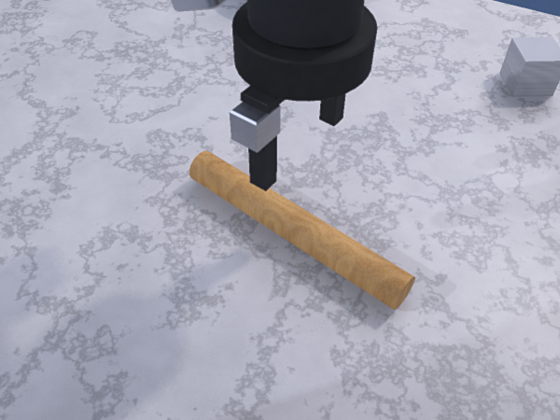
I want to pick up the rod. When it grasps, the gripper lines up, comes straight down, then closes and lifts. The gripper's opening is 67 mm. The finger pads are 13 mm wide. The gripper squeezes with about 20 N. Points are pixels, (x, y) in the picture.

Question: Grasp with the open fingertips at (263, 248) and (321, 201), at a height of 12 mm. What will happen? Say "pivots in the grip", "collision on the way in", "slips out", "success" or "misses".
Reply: success
